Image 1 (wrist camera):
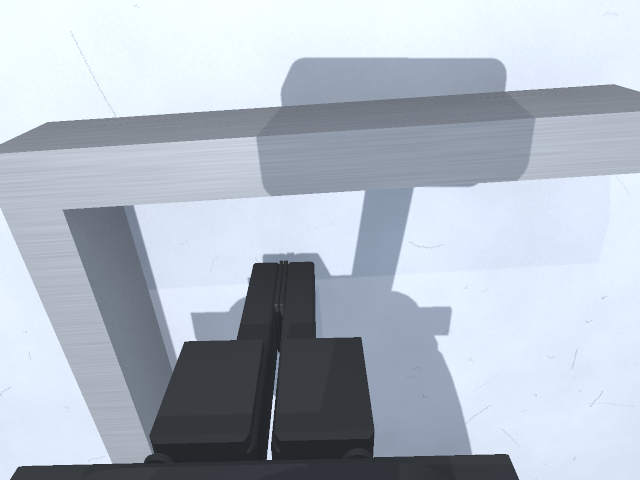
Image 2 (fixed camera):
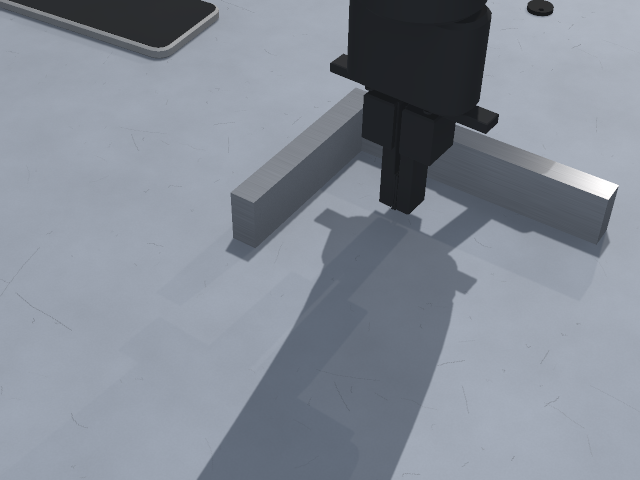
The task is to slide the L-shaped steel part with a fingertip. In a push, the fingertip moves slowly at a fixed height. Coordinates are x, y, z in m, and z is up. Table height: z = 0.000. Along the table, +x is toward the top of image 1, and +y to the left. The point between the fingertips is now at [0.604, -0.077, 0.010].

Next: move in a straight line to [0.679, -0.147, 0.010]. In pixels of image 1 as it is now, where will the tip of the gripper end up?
[555, 30]

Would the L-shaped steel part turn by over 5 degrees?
Yes.

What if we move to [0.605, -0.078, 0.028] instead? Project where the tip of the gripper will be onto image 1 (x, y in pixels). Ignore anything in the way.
[286, 315]
